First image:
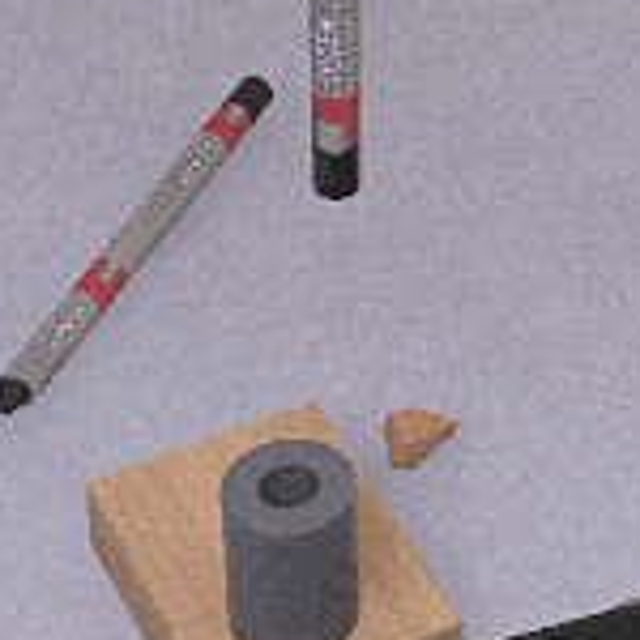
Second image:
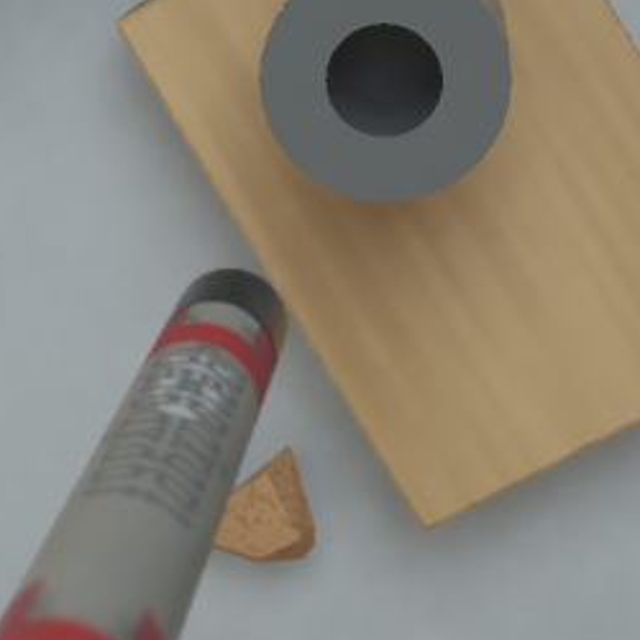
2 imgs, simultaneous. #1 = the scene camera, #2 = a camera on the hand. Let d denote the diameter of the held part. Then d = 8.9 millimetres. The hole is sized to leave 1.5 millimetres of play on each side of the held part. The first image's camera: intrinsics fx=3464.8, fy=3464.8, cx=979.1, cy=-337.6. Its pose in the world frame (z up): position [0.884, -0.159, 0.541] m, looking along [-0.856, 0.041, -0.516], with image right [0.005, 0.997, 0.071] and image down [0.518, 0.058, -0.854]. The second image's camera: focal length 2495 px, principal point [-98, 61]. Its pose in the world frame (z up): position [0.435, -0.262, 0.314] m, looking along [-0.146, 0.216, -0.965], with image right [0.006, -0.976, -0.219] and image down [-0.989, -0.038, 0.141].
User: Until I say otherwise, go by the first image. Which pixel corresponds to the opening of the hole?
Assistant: [288, 486]

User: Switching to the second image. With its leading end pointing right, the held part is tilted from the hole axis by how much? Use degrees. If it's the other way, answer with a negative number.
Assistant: +1

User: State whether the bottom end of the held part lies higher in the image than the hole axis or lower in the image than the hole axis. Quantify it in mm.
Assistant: Lower, 9.6 mm

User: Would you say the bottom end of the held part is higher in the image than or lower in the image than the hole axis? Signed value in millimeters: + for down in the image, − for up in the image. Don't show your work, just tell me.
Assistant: +9.6

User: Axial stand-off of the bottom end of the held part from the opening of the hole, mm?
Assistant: 66.4 mm

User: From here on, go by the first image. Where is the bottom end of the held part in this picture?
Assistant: [337, 188]

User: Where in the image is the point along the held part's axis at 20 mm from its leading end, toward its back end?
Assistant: [336, 103]

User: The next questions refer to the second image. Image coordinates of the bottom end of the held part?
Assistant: [232, 320]

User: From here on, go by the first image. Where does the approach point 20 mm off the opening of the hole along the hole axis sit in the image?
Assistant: [285, 408]

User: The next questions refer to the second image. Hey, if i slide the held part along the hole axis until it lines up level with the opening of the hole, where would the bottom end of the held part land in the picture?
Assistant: [290, 167]

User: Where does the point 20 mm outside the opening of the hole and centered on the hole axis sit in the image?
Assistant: [377, 111]

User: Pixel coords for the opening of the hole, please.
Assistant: [384, 80]

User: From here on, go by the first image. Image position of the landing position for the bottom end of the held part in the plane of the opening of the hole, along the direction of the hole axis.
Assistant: [345, 452]

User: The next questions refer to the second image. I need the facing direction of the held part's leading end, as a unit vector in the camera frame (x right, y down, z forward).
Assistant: [0.24, -0.14, 0.96]
